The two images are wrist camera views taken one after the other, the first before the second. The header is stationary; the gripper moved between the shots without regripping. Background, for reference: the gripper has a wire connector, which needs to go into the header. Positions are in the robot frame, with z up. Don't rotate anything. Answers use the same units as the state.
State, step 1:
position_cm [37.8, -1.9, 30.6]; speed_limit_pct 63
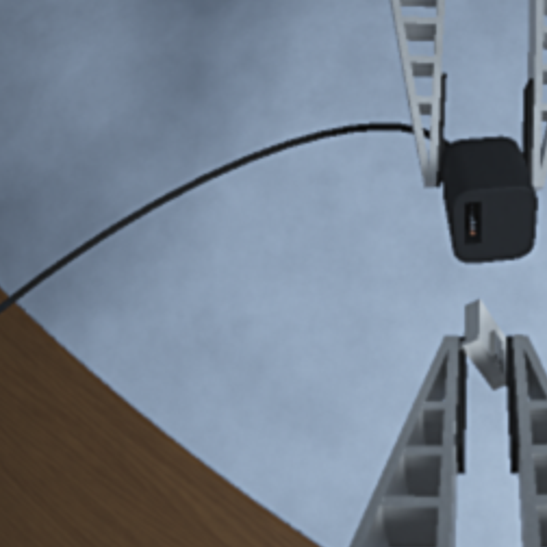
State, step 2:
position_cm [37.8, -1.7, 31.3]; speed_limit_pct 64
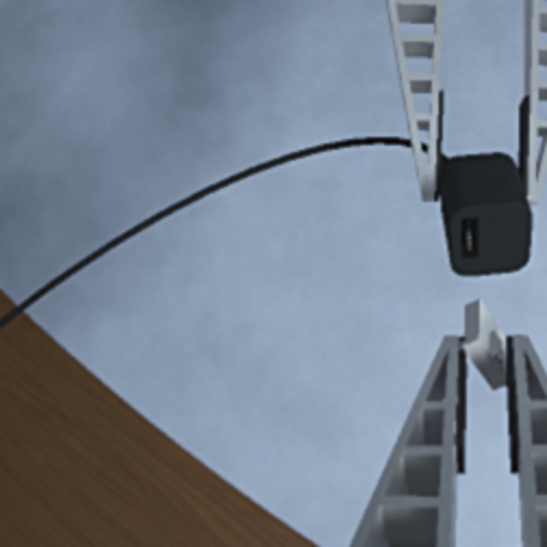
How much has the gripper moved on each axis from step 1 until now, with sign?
[0.0, 0.2, 0.7]
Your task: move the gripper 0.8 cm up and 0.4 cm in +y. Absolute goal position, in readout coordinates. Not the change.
[37.8, -1.3, 32.1]
